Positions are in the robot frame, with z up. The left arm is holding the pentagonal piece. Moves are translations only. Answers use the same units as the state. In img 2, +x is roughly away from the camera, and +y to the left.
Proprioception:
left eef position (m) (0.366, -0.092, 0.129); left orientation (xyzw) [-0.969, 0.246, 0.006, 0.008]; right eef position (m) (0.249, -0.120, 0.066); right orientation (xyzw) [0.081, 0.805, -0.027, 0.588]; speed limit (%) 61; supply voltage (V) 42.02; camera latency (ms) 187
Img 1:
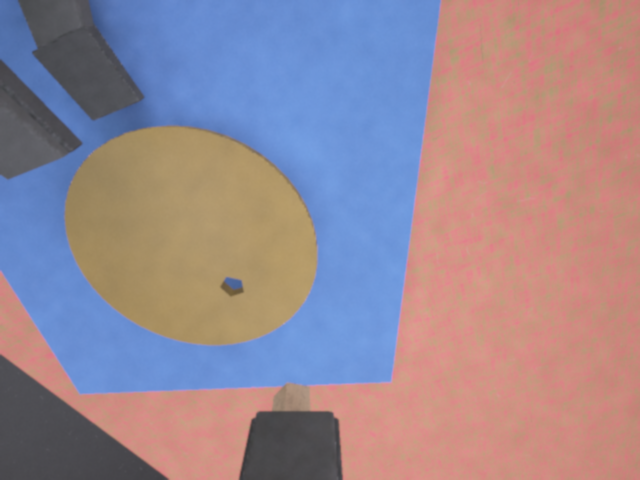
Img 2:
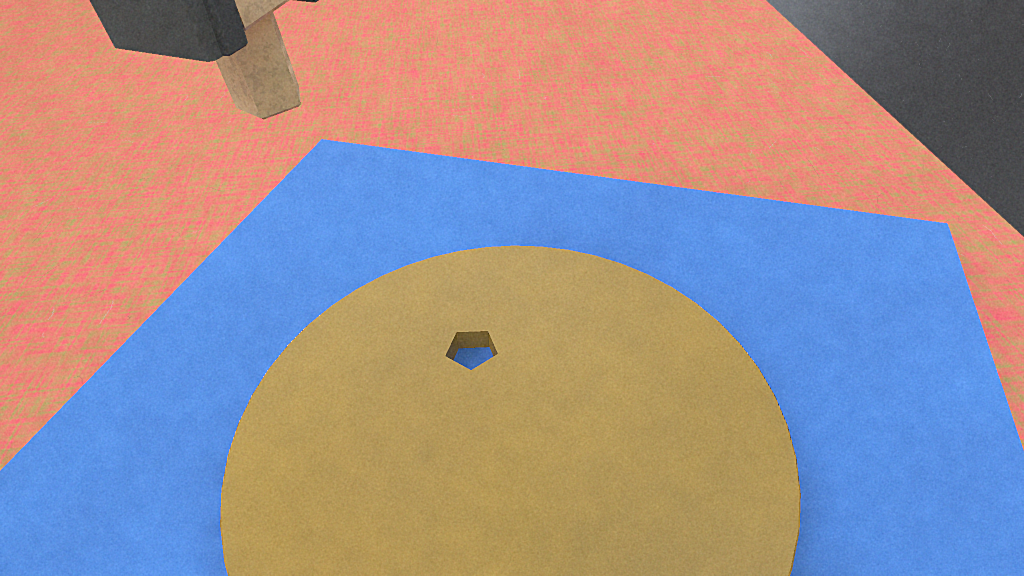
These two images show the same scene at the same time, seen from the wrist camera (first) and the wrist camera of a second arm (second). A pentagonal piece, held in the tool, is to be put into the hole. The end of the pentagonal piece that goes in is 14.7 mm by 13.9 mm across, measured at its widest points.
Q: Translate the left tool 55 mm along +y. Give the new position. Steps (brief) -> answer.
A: Now at (0.366, -0.092, 0.129)
Move by (0.000, 0.055, 0.000)
x: 0.366 + 0.000 = 0.366
y: -0.092 + 0.055 = -0.037
z: 0.129 + 0.000 = 0.129
Answer: (0.366, -0.037, 0.129)

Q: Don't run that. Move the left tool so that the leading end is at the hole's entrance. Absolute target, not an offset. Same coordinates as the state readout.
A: (0.345, -0.129, 0.060)
